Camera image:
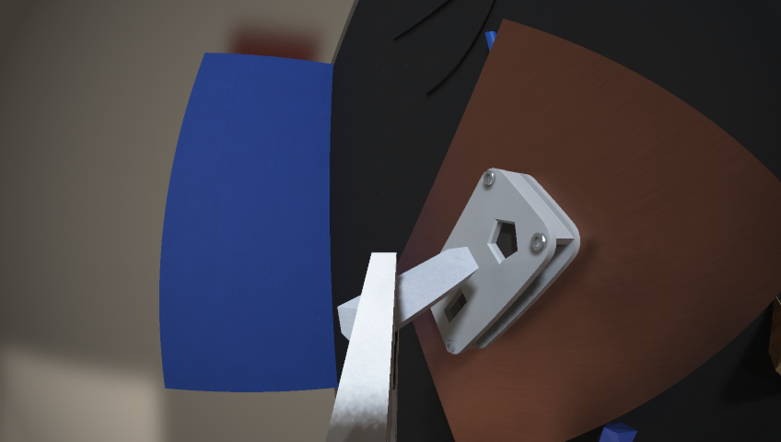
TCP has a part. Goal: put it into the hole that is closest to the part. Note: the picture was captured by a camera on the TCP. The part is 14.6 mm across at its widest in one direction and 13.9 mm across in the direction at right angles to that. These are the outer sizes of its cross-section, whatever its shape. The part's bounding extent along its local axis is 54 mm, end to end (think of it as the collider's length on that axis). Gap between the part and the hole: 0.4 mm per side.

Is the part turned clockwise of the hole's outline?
No.
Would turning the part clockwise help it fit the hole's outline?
Yes.
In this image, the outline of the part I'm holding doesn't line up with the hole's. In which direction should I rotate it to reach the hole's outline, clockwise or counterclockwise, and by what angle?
Clockwise, 13°.
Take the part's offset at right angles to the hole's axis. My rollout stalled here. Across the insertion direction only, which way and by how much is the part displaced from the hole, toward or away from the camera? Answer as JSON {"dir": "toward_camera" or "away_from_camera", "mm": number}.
{"dir": "away_from_camera", "mm": 10.3}
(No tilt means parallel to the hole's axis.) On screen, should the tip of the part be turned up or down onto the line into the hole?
down
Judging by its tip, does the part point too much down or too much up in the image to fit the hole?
up
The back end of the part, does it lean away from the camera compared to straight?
No
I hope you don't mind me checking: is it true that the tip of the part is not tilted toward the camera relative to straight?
Yes
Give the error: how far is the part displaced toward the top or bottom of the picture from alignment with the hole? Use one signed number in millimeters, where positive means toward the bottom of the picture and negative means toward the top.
+8.4 mm
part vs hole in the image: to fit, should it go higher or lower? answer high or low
high
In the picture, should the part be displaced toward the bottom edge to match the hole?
No
